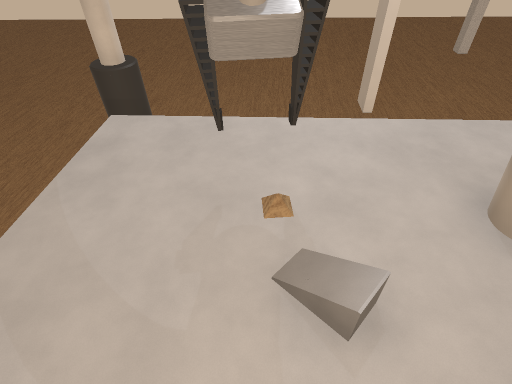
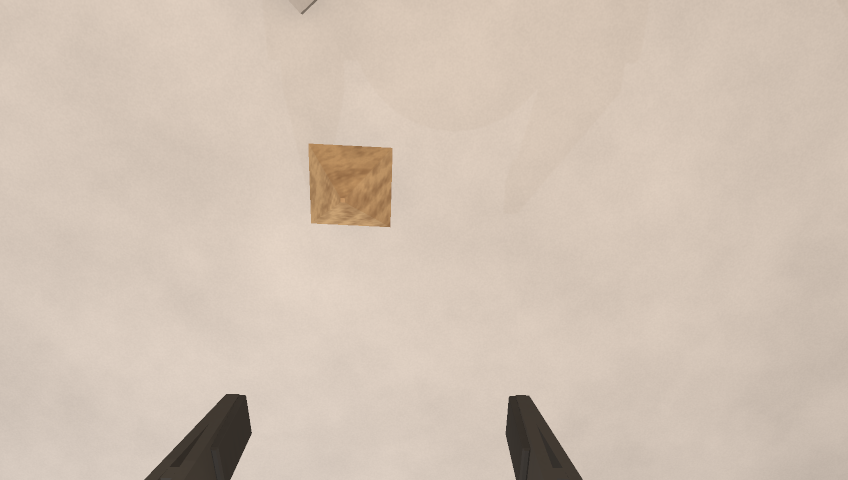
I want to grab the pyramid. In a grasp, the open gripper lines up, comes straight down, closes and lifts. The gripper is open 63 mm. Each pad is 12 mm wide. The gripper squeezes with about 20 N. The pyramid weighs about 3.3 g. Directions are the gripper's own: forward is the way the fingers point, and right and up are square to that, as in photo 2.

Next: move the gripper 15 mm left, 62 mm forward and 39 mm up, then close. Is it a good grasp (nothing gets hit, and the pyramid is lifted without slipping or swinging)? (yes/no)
no
